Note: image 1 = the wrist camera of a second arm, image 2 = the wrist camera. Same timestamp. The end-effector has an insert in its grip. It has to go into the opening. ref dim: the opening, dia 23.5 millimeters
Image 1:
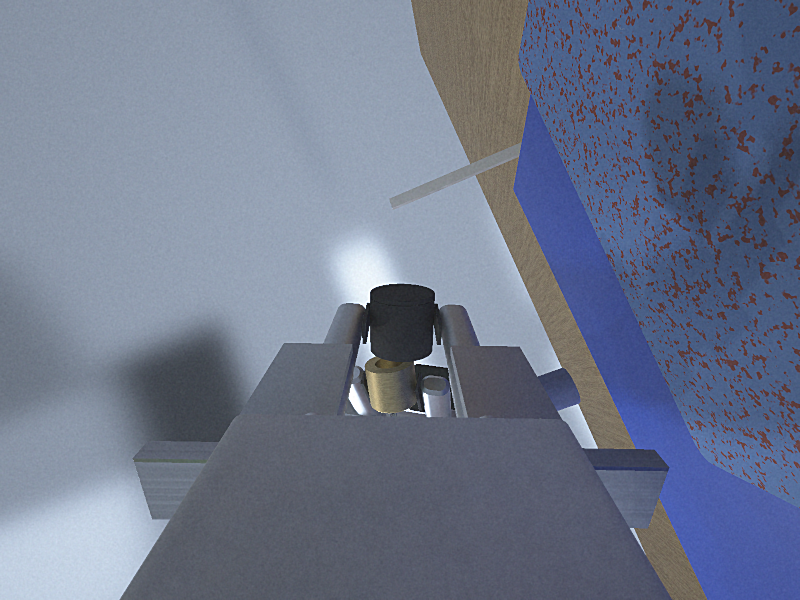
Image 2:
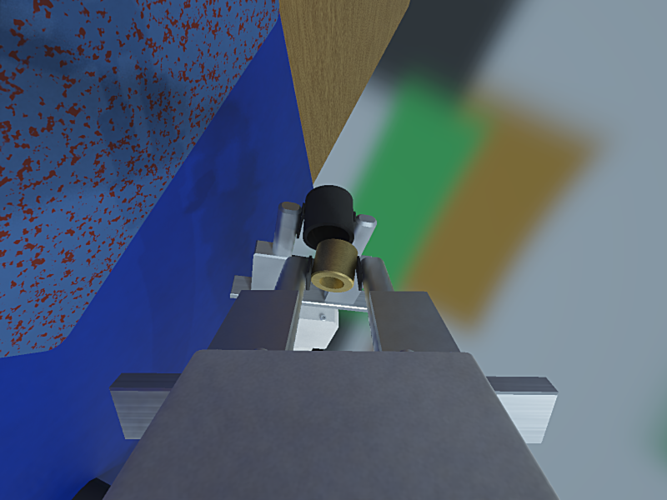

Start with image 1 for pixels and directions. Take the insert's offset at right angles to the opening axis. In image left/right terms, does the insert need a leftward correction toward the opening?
No
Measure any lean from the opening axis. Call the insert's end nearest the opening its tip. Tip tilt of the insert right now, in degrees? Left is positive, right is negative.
+8°
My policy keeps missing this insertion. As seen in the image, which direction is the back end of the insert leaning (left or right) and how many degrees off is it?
Right, 8 degrees
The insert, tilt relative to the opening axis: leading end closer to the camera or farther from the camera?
Farther
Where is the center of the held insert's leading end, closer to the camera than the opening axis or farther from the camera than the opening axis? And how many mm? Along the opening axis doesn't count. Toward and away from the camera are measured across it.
1.7 mm closer
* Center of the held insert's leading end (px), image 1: (389, 362)
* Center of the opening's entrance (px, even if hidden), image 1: (401, 348)
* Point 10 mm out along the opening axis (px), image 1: (401, 368)
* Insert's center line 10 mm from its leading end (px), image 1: (392, 382)
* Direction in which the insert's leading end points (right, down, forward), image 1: [-0.13, -0.96, -0.25]
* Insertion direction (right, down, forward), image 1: [0.02, -0.96, -0.29]
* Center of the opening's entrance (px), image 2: (328, 238)
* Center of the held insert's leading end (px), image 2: (337, 251)
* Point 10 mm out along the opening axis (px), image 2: (328, 253)
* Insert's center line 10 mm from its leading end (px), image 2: (334, 266)
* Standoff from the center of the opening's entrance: 6.3 mm
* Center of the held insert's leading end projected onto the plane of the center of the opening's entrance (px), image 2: (337, 241)
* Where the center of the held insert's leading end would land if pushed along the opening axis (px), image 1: (389, 349)
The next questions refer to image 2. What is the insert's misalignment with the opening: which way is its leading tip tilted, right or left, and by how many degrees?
Right, 8 degrees
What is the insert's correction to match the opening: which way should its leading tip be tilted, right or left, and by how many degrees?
Left, 8 degrees
